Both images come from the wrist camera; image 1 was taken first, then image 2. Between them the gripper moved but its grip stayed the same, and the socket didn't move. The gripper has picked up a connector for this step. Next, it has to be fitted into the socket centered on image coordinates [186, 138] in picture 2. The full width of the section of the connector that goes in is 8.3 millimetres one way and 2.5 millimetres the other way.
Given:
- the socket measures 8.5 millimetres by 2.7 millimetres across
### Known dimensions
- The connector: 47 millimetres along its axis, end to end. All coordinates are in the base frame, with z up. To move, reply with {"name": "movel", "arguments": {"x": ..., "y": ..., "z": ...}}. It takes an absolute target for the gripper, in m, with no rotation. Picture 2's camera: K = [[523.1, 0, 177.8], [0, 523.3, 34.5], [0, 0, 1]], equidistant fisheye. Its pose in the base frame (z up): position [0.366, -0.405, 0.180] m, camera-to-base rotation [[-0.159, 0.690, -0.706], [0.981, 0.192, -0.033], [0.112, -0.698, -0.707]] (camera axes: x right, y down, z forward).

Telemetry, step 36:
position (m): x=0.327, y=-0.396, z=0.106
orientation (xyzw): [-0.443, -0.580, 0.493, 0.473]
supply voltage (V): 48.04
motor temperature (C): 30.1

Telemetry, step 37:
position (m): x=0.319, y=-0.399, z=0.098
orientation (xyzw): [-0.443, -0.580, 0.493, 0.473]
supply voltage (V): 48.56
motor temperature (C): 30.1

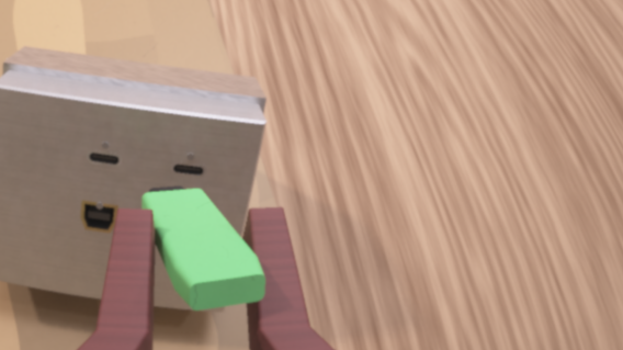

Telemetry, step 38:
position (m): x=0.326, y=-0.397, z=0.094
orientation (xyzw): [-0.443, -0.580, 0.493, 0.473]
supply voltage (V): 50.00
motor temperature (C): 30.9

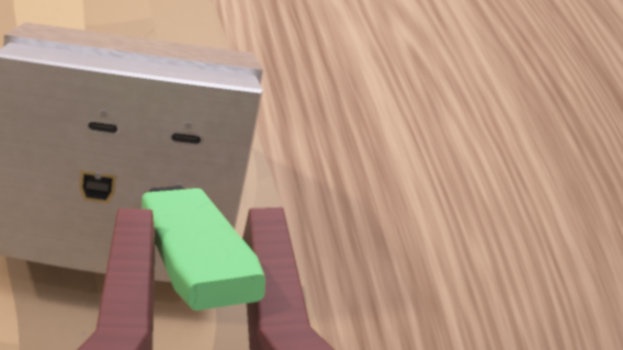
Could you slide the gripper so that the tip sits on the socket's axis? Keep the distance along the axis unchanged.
{"name": "movel", "arguments": {"x": 0.325, "y": -0.392, "z": 0.095}}
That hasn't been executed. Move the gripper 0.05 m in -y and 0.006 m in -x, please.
{"name": "movel", "arguments": {"x": 0.320, "y": -0.447, "z": 0.094}}
